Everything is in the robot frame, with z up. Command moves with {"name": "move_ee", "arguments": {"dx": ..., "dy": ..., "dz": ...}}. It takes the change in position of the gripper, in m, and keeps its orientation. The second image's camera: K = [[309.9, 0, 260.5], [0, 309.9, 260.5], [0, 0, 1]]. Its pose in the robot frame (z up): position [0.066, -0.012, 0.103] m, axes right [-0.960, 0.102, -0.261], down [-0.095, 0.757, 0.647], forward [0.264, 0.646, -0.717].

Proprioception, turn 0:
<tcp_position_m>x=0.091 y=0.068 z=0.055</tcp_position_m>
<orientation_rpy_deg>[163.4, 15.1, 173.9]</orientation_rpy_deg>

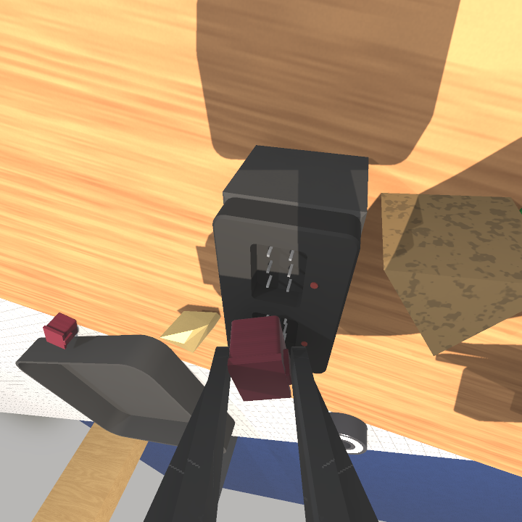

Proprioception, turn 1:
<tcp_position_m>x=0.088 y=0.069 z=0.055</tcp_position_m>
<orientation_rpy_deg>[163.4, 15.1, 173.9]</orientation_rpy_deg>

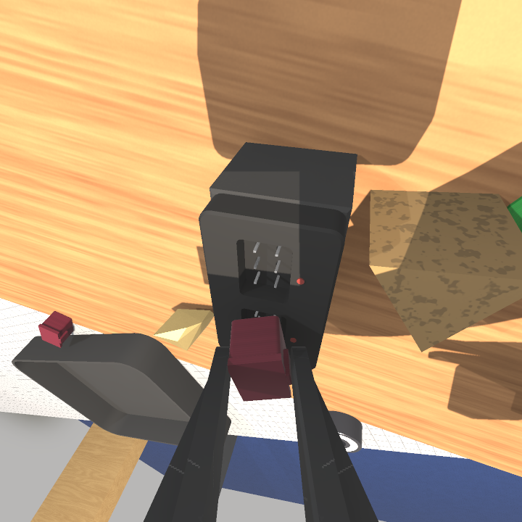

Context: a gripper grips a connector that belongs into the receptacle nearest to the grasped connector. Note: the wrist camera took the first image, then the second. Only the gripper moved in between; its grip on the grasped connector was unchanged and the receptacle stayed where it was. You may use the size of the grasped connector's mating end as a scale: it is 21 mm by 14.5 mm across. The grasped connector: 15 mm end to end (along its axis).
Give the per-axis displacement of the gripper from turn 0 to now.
x=-0.003 y=0.001 z=0.000
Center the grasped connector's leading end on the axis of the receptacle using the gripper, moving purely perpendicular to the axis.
{"name": "move_ee", "arguments": {"dx": 0.000, "dy": 0.002, "dz": 0.000}}
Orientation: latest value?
[163.4, 15.1, 173.9]
